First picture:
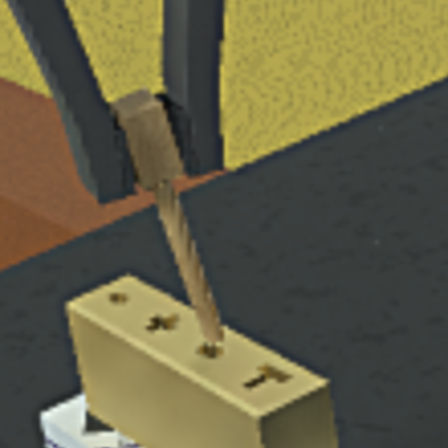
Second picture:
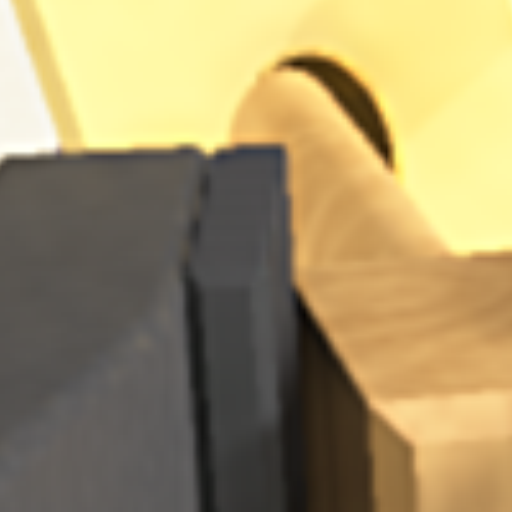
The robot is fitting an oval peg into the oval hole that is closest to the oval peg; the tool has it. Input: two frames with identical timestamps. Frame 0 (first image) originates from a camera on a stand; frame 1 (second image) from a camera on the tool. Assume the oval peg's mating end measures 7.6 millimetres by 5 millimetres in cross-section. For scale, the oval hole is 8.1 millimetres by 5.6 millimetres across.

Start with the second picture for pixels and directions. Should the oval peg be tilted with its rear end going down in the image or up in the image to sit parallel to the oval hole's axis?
down

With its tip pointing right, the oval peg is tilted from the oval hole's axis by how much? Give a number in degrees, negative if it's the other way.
-9

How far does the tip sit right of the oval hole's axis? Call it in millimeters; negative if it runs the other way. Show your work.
Tip at (288, 163), oval hole at (324, 151)
Gap along the axis ≈ 3.8 mm
Pushed straight in, it lands at (291, 143)
Its miss has a component of 33.2 px left
Scale that way ≈ 24.37 px/mm
Offset = 33.2 / 24.37 = 1.4 mm
Answer: -1.4

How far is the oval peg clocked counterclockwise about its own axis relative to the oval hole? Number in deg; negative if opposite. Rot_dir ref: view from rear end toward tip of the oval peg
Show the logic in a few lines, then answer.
Across its tip, its midline runs from (227, 168) to (348, 158)
Matched to the oval hole, that would run from (230, 183) to (345, 143)
So it's rolled about 15° clockwise
Answer: -15
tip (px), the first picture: (214, 335)
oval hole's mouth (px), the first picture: (211, 349)
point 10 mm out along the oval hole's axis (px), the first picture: (204, 314)
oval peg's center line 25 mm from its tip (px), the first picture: (184, 251)
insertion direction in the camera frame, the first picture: [0.16, 0.91, 0.39]
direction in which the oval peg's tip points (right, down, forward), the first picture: [0.29, 0.84, 0.45]
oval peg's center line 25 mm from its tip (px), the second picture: (371, 283)
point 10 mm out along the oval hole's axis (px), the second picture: (317, 205)
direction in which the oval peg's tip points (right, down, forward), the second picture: [-0.12, -0.29, 0.95]
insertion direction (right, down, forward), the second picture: [0.03, -0.33, 0.94]
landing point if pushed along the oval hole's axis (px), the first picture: (216, 349)
